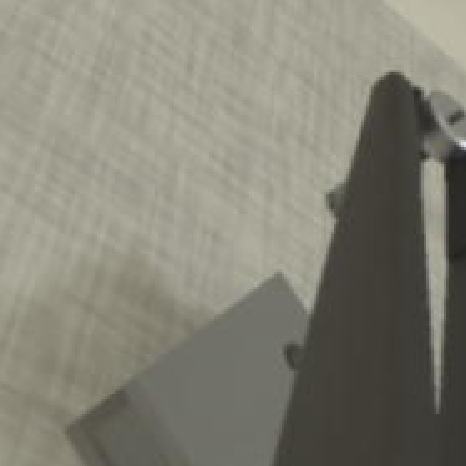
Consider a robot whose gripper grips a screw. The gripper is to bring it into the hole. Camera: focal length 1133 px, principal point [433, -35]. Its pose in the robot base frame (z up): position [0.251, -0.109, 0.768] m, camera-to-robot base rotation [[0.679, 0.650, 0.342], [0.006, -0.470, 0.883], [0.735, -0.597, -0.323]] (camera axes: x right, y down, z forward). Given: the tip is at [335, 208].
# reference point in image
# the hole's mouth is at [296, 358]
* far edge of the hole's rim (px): [304, 352]
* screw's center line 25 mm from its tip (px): [439, 129]
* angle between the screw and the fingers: 88.6°
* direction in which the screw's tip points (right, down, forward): [-0.73, 0.60, 0.32]
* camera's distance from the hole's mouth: 24.5 cm
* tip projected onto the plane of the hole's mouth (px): [184, 320]
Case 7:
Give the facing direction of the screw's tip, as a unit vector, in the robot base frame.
[0.01, 0.00, -1.00]
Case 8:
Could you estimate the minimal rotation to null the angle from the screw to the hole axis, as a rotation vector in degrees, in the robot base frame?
[0, 0, 0]
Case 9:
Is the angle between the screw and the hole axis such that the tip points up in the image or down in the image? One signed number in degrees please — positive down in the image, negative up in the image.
0.3
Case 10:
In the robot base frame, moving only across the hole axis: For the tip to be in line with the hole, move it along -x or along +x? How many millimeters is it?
+x, 27.5 mm
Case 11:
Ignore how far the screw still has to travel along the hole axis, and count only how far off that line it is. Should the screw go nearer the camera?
No
